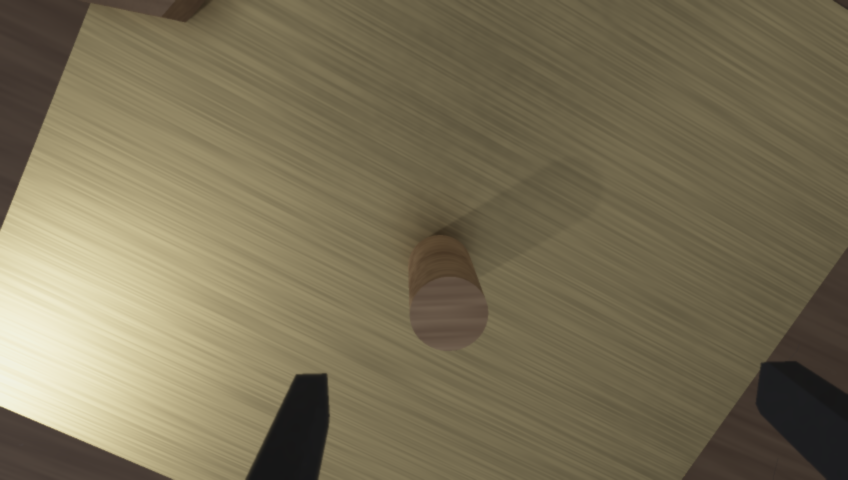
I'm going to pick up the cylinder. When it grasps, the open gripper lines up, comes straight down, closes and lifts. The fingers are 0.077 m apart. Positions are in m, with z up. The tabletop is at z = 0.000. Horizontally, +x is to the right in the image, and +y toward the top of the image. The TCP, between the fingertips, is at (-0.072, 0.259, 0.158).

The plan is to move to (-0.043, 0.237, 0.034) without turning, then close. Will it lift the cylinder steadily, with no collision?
No.
